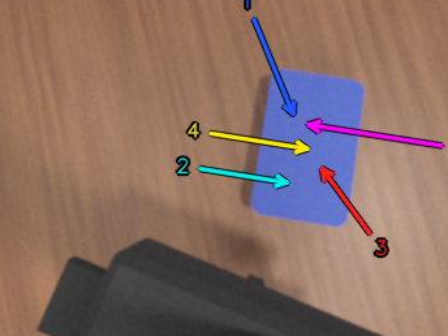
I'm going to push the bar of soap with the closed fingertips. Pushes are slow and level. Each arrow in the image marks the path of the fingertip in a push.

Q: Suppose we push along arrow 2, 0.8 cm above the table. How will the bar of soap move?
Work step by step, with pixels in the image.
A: The push goes from (200, 168) to (286, 182).
In the image, it goes mostly right.
The center of mass is at (306, 147).
The push's line passes below the center of mass.
Pushing right, below the center of mass, turns it counterclockwise.
Answer: It slides, and turns counterclockwise by about 20° (seen from above).
